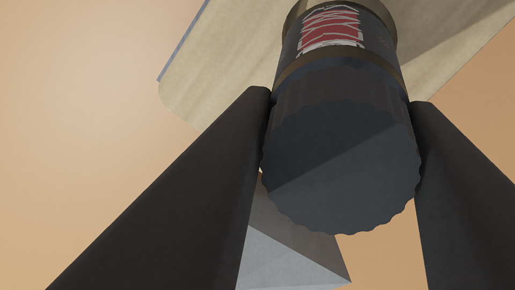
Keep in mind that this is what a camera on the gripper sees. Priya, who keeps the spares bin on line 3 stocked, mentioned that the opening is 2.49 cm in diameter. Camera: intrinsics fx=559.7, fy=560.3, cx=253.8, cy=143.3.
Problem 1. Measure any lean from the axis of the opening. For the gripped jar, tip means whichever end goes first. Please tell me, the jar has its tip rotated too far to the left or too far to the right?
Too far to the left.
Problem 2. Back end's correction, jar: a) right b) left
b
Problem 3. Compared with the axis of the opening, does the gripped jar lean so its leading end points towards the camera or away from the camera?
Away
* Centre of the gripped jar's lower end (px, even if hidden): (336, 52)
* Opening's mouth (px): (338, 42)
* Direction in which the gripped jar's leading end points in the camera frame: [0.12, -0.48, 0.87]
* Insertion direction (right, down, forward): [0.22, -0.53, 0.82]
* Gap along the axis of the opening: 4 mm
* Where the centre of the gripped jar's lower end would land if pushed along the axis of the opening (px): (338, 44)
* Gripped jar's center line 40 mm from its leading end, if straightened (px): (310, 156)
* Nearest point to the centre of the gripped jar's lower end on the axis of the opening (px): (336, 49)
